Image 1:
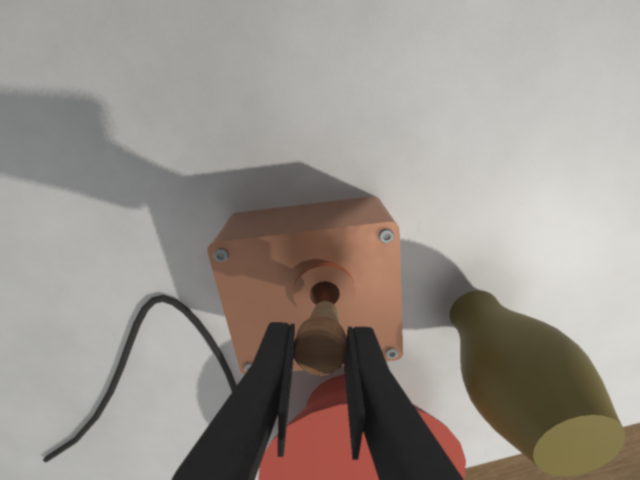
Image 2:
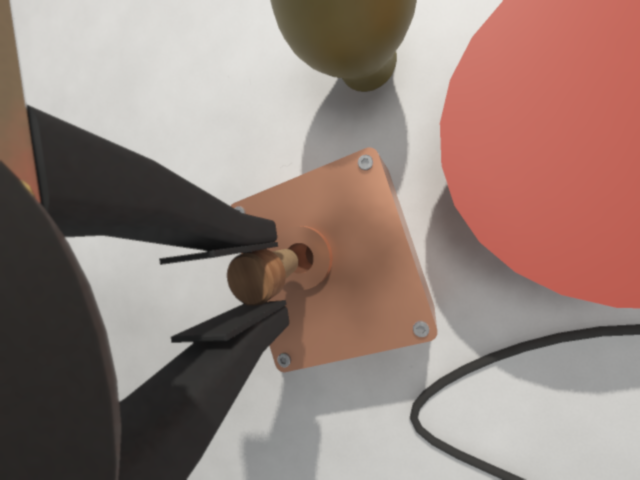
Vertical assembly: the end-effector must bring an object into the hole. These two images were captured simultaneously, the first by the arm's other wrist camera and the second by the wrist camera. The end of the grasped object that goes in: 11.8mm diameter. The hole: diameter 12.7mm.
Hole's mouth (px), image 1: [324, 294]
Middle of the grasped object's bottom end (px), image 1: [325, 312]
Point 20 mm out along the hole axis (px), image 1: [326, 324]
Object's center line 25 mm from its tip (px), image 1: [319, 353]
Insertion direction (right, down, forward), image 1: [-0.02, -0.38, 0.92]
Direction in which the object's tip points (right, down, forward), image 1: [0.10, -0.30, 0.95]
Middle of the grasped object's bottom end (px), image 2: [286, 261]
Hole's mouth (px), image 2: [299, 258]
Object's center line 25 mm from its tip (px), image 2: [249, 280]
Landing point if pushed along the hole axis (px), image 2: [299, 258]
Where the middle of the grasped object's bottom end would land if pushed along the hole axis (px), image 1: [324, 294]

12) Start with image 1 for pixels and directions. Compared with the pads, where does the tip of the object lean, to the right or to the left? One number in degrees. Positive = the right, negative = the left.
5.9

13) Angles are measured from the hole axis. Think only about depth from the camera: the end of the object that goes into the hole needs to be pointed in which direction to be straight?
Toward the camera

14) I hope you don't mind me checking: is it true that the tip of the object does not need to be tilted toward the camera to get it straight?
No

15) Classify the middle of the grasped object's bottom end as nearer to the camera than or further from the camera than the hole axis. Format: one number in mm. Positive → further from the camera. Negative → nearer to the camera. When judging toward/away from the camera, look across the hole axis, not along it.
0.0

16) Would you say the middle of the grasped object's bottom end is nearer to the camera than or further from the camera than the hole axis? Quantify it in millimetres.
0.0 mm

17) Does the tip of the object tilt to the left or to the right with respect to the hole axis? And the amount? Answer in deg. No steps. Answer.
Right, 6.3°

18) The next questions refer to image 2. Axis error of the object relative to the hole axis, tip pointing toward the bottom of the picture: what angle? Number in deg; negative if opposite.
-6.3

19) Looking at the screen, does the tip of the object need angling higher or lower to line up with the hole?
Lower
